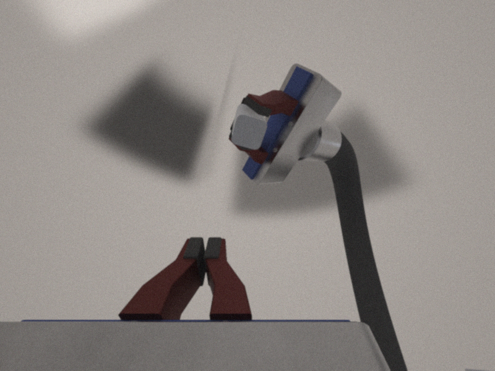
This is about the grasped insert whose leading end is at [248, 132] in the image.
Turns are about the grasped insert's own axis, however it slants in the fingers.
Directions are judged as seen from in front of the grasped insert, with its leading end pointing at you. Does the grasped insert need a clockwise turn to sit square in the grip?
yes
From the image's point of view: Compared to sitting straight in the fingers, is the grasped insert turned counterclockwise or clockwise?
counterclockwise
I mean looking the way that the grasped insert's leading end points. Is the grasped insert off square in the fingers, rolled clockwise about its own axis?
yes
